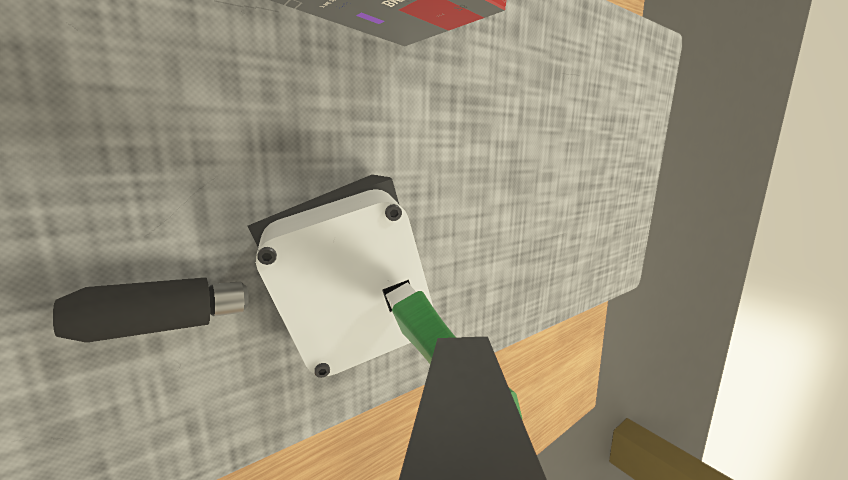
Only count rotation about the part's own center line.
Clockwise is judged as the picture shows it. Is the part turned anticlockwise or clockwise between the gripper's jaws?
Anticlockwise
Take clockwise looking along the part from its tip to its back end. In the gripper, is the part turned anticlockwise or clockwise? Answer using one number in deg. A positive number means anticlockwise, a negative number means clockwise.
-15
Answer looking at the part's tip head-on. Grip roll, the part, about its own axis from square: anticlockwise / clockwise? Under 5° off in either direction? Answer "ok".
Clockwise
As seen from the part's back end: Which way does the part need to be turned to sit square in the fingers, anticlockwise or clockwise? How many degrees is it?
15° clockwise
